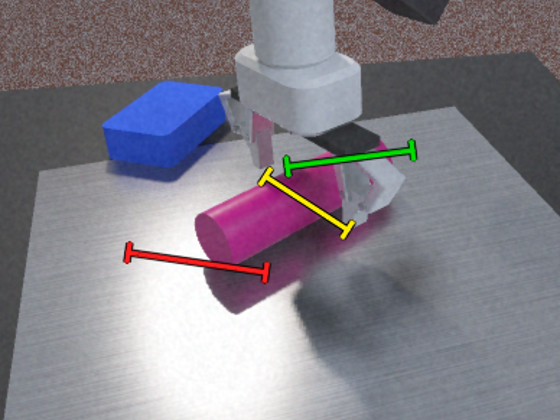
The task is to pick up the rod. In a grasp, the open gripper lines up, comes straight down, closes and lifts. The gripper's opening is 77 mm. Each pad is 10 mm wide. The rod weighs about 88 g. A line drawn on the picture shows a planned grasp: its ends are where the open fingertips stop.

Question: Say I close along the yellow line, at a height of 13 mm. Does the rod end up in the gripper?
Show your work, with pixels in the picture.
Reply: Open fingertips: (265, 176) and (347, 229)
Way in: clear.
The fingers overlap it by 20 mm from their tips.
Width at the pads: 32 mm
Once gripped, the pads press on it head-on.
Weight: about 88 g
Center of mass: (300, 196), 2 mm horizontally from the middle of where it's gripped
The pads can hold that.
Answer: Yes
